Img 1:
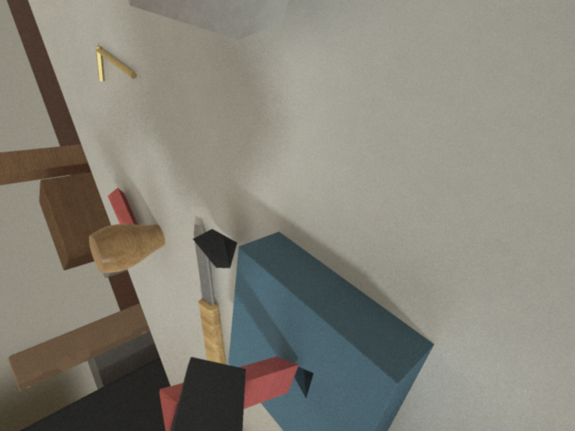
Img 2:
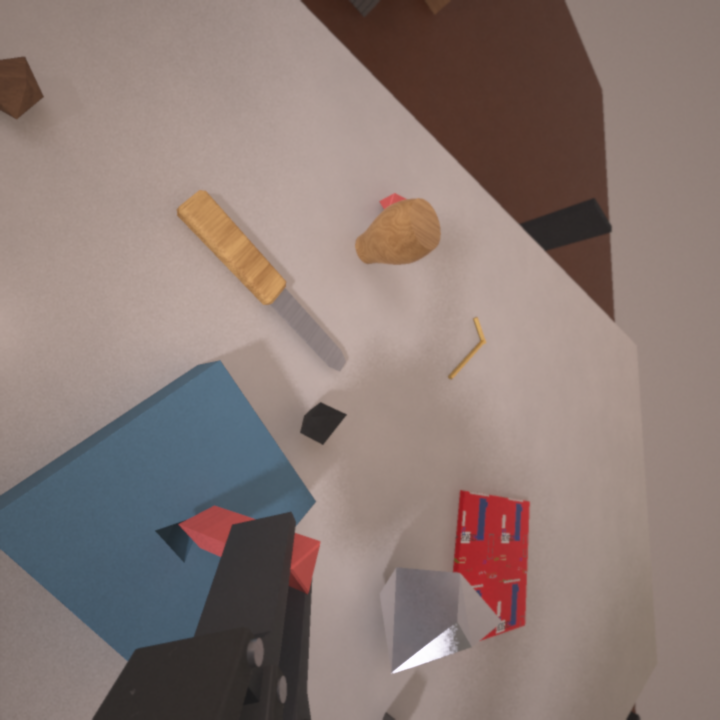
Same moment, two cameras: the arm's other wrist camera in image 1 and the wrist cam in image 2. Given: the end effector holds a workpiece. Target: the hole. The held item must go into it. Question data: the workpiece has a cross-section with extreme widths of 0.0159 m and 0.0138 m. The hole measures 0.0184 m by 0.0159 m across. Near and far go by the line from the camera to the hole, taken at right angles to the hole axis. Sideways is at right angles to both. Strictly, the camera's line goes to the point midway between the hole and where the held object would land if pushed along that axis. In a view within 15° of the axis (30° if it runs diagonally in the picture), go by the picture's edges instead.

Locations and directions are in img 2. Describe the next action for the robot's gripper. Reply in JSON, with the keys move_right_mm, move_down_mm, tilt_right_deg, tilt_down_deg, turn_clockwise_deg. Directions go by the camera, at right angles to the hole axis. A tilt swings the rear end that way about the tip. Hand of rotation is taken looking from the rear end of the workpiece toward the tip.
{"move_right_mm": -4.7, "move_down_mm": 3.3, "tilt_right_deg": -16, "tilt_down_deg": -5, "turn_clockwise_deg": 3}
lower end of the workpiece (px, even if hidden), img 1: (288, 370)
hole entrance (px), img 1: (301, 377)
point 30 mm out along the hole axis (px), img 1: (246, 420)
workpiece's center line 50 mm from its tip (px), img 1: (179, 406)
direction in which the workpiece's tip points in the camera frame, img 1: [0.77, 0.03, 0.64]
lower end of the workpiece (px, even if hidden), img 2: (197, 525)
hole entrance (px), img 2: (181, 535)
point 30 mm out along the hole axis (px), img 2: (214, 558)
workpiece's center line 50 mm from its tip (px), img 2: (296, 563)
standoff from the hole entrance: 2.5 mm
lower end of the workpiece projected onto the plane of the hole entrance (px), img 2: (194, 523)
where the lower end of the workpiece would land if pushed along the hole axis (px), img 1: (292, 367)
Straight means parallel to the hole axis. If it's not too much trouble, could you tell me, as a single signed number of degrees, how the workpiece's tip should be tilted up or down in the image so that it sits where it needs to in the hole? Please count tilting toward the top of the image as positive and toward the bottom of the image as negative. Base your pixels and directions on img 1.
+14°
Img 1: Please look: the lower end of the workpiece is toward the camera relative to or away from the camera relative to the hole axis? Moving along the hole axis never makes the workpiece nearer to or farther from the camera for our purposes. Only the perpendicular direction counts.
away
